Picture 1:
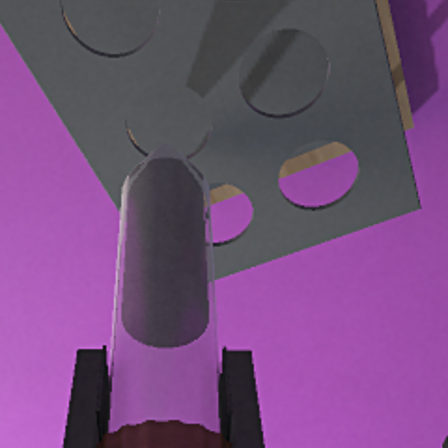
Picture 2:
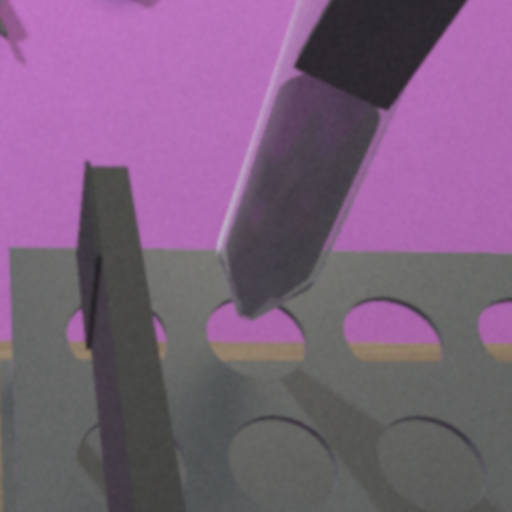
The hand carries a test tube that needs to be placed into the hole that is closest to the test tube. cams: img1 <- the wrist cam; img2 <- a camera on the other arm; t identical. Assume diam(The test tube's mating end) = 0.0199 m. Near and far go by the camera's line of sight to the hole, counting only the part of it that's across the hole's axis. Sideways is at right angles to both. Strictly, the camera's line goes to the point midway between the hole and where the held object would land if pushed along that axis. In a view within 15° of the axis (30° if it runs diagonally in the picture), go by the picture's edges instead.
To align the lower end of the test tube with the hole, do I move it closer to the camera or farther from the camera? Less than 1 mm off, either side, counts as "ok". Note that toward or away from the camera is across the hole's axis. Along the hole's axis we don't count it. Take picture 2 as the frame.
ok
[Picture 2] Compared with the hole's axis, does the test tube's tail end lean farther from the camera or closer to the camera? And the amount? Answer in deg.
0°
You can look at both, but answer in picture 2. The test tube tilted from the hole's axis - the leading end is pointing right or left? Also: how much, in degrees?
0°
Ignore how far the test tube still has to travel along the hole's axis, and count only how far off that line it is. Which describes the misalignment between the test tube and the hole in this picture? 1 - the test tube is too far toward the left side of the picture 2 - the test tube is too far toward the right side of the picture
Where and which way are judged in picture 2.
1
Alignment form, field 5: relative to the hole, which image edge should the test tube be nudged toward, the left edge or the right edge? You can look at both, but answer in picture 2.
Right edge
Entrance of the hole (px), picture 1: [169, 125]
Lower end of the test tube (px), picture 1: [166, 152]
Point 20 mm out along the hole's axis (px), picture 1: [169, 173]
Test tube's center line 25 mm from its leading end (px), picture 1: [166, 216]
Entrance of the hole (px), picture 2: [256, 336]
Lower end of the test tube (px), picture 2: [247, 310]
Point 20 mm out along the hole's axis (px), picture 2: [281, 277]
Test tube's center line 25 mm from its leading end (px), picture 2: [278, 232]
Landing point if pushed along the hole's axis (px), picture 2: [241, 327]
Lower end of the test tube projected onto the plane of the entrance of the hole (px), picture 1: [166, 138]
